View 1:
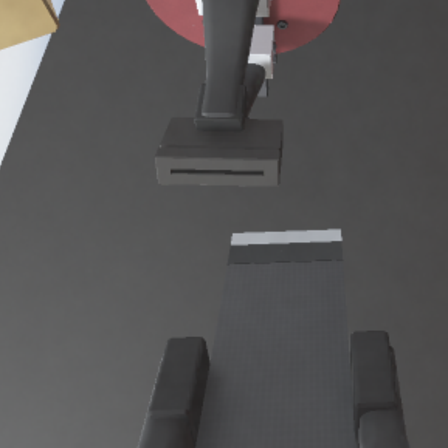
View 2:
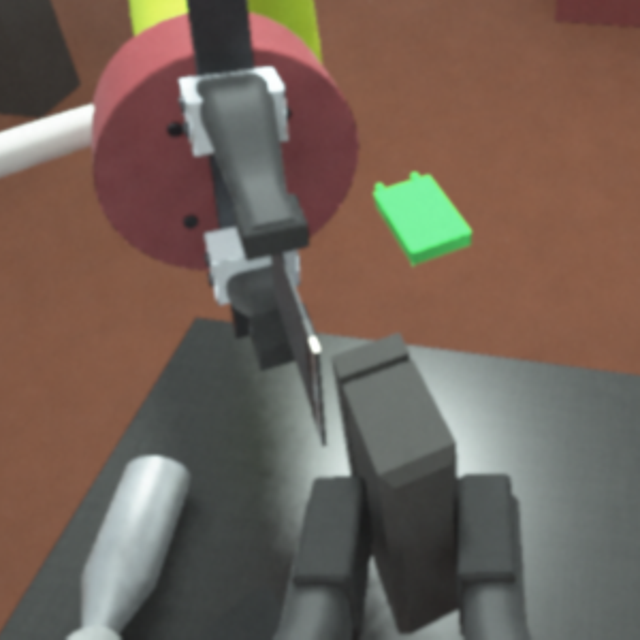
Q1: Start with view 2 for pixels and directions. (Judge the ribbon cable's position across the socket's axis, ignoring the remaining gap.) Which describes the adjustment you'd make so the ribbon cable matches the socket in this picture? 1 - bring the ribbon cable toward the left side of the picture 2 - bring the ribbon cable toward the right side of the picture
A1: 2

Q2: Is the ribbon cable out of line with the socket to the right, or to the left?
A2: left

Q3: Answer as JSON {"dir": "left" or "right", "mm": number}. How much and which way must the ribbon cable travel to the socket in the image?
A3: {"dir": "right", "mm": 7}

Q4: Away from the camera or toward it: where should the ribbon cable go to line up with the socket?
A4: Toward it

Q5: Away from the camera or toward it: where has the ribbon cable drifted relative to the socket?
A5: Away from it
